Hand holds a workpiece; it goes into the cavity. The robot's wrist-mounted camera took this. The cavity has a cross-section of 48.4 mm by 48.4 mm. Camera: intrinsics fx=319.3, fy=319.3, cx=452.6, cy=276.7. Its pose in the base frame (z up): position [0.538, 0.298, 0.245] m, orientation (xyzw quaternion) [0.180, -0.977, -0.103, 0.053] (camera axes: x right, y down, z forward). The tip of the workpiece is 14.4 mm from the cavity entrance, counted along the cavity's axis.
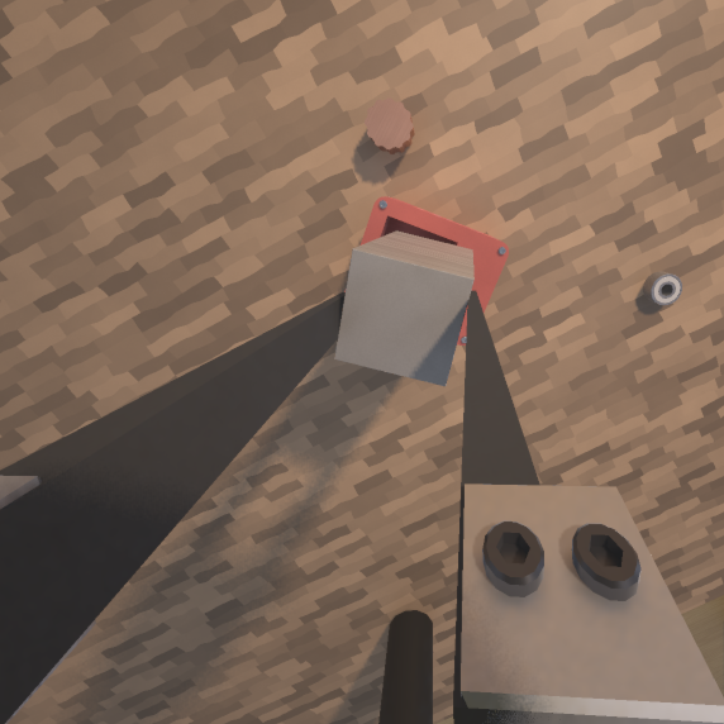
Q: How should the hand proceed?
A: Swing the workpiece's back end 7 deg right, pivoting on its tip. Turn it 8 deg clockwise, as seen from its back end. Move the workpiece 10 mm left and 6 mm up in the image. Then push it straight in.
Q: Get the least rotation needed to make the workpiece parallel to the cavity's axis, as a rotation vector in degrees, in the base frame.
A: [3, -6, 0]
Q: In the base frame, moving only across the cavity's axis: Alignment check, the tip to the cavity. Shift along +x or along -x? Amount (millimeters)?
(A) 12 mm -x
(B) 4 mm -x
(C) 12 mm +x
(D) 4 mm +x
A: C
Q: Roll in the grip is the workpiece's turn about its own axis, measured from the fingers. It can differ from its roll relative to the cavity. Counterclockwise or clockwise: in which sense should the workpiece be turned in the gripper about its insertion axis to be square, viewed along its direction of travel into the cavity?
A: Counterclockwise
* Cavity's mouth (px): (410, 263)
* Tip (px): (426, 277)
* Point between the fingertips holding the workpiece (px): (409, 305)
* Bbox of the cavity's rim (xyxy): [363, 215, 458, 308]
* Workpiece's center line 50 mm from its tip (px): (412, 301)
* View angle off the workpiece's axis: 15 deg
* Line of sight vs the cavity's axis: 11 deg
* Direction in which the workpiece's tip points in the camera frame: [0.05, -0.23, 0.97]
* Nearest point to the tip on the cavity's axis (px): (409, 267)
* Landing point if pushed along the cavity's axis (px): (426, 272)
